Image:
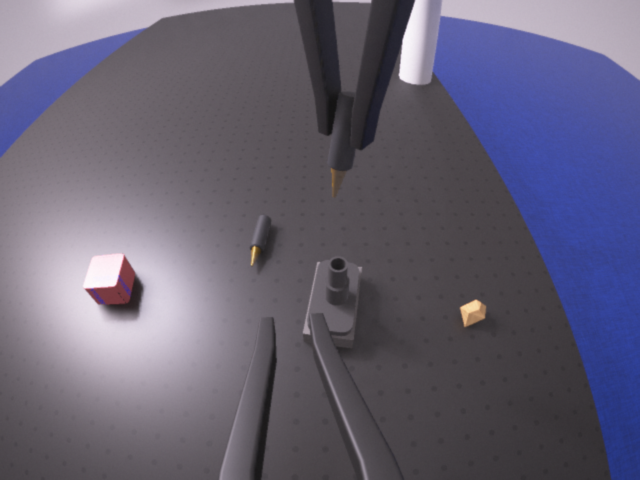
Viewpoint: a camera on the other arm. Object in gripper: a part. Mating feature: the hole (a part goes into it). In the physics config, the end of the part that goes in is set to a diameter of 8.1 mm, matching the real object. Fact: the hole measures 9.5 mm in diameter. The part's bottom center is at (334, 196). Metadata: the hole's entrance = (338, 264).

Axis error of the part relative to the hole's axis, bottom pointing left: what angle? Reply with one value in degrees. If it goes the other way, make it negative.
8

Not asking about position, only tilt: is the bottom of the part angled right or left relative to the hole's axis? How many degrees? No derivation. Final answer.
left, 8°

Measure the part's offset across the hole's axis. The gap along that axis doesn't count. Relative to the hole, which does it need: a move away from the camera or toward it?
toward

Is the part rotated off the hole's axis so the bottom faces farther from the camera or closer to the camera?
closer

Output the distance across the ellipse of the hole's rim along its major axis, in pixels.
15 px

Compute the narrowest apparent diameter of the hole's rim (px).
12 px

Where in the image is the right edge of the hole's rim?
(345, 264)

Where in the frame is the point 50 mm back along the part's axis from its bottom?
(351, 101)

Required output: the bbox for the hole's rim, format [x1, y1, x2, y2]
[330, 258, 345, 270]

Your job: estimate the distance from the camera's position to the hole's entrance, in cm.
21.6 cm

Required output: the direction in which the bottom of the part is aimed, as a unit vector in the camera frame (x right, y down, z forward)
[-0.14, 0.79, 0.60]

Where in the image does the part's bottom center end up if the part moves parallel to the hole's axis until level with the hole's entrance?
(332, 261)
